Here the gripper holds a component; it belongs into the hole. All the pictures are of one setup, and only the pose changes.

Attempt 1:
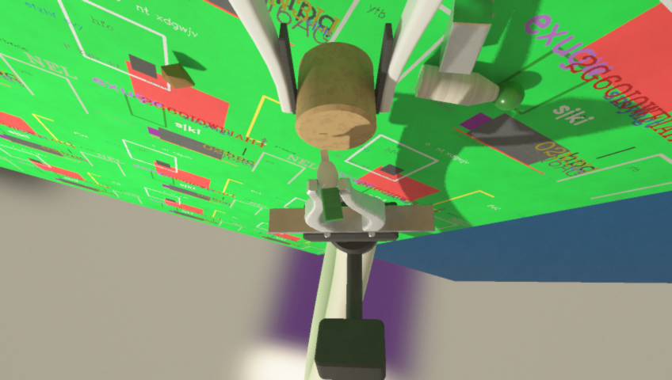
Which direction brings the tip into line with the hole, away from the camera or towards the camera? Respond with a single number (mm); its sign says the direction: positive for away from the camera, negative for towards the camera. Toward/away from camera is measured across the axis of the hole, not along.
-4.8
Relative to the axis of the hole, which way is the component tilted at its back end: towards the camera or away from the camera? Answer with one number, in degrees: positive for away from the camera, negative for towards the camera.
3
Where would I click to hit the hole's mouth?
[323, 133]
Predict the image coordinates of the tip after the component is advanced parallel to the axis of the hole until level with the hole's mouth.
[323, 139]

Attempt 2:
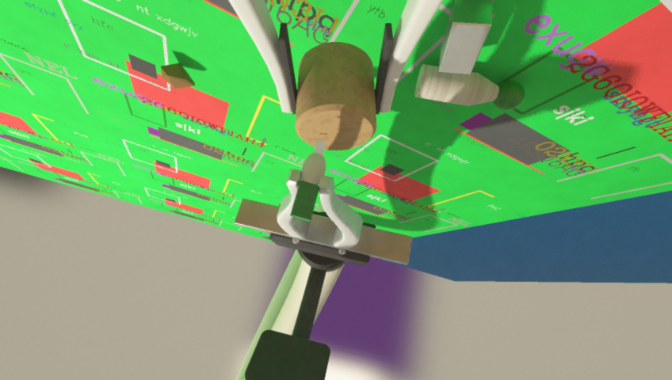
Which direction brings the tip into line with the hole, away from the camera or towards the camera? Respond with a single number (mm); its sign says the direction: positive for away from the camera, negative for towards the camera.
8.6
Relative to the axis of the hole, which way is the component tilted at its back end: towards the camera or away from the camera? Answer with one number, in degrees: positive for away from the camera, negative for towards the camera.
4
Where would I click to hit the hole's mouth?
[323, 133]
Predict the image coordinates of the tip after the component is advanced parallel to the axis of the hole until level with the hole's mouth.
[321, 122]

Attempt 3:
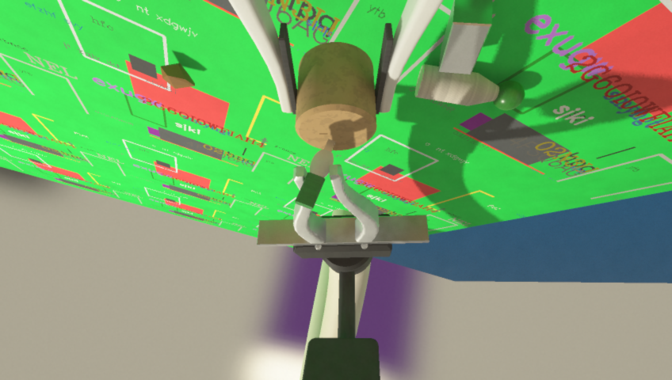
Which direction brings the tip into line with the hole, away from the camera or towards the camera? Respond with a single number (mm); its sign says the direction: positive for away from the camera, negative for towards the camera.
-1.5
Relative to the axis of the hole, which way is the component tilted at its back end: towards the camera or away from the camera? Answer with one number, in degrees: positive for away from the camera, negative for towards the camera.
-1
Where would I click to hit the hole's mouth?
[323, 133]
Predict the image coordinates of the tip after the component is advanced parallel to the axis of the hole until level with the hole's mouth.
[332, 135]

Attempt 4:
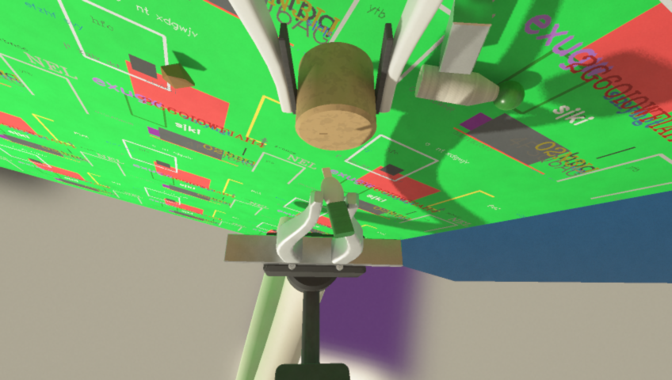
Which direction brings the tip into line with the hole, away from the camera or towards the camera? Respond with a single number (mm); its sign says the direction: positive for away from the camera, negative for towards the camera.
-3.4
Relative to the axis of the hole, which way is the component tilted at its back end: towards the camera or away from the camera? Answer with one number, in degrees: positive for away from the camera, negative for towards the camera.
-12
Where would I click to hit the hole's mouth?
[323, 133]
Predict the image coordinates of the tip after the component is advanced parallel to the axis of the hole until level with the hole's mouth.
[326, 137]

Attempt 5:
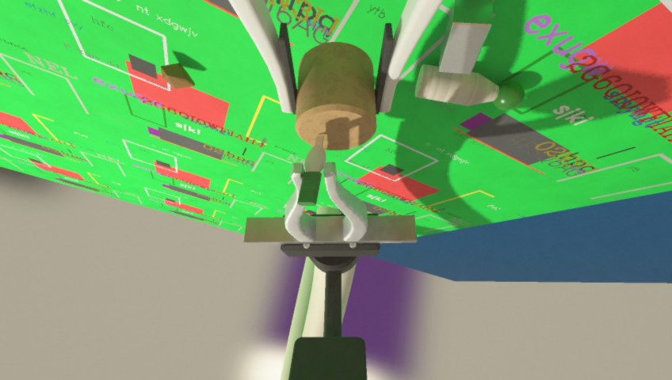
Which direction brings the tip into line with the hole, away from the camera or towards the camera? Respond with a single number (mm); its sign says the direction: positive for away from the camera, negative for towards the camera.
-0.5
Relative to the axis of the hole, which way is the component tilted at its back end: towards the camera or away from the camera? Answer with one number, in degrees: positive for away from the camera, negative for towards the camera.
-2
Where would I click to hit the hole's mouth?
[323, 133]
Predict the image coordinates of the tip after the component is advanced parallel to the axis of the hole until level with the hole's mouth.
[320, 134]

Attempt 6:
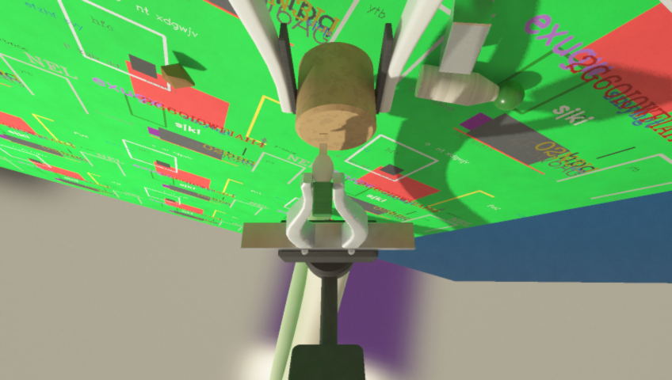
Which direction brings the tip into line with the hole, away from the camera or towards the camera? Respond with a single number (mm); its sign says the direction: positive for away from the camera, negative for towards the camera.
0.0
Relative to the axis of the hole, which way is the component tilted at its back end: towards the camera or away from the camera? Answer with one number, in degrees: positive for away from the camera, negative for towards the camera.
0
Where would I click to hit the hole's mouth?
[323, 133]
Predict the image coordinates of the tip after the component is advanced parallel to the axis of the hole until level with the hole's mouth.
[323, 133]

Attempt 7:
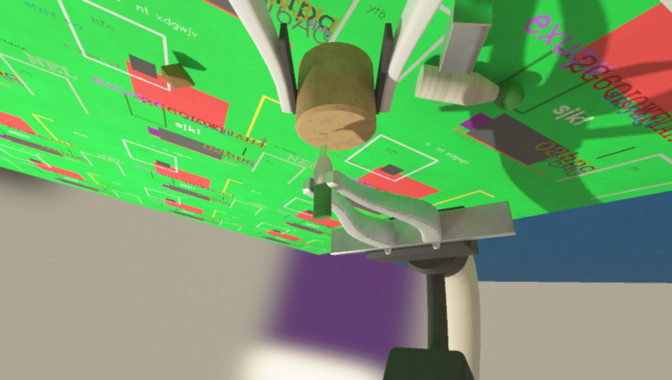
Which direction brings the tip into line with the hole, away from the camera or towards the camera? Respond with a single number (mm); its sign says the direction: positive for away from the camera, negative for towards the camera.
0.0
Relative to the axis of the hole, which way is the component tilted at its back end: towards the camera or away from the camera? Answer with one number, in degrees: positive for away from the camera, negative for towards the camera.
0
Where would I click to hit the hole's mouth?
[323, 133]
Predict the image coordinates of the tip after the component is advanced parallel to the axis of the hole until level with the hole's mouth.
[323, 133]

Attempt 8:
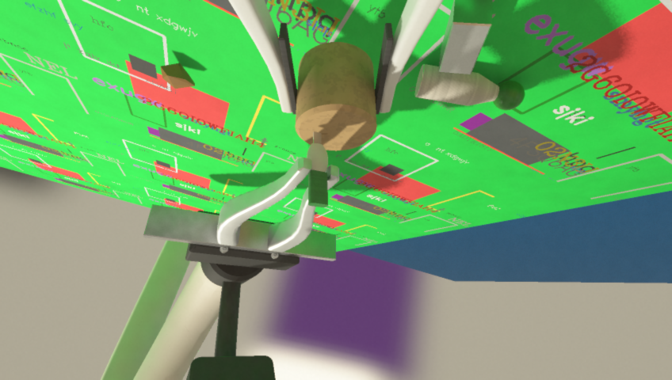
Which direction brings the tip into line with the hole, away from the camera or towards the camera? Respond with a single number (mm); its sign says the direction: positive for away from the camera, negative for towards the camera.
4.4
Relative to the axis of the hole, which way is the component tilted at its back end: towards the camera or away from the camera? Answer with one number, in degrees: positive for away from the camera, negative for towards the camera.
0
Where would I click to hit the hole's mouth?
[323, 133]
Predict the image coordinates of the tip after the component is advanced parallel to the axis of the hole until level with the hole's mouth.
[317, 128]
